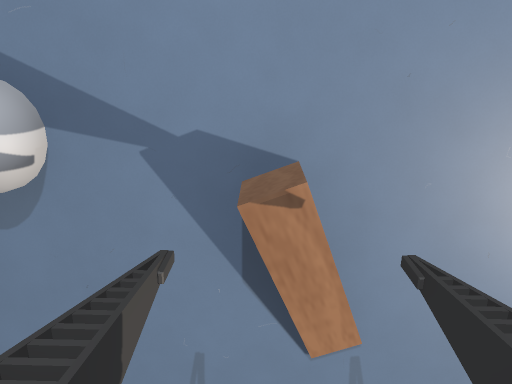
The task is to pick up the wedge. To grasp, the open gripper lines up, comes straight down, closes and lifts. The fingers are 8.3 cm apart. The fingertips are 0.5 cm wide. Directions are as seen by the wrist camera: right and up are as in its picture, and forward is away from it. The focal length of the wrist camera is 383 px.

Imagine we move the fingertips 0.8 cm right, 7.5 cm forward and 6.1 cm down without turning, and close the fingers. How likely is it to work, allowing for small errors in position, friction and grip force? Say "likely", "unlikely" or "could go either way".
unlikely

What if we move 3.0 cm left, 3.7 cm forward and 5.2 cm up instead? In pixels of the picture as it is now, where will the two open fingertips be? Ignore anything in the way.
(126, 131) and (304, 134)

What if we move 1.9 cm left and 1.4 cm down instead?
(122, 293) and (348, 298)

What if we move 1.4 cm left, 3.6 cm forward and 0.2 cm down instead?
(161, 248) and (341, 251)

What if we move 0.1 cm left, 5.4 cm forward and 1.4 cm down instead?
(194, 264) and (358, 268)

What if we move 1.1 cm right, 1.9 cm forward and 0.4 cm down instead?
(210, 258) and (409, 262)
